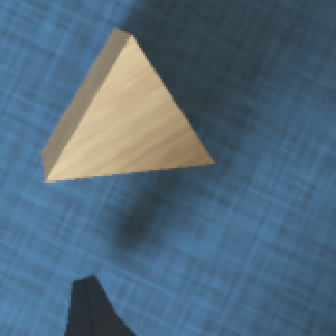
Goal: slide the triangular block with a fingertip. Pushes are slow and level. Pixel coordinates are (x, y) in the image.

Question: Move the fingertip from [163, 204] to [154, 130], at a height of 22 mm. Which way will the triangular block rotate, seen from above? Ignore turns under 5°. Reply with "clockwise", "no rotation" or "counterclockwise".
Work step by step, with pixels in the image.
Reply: In the image, it goes mostly up.
The center of mass is at [121, 114].
The push's line passes right of the center of mass.
Pushing up, right of the center of mass, turns it counterclockwise.
Answer: counterclockwise
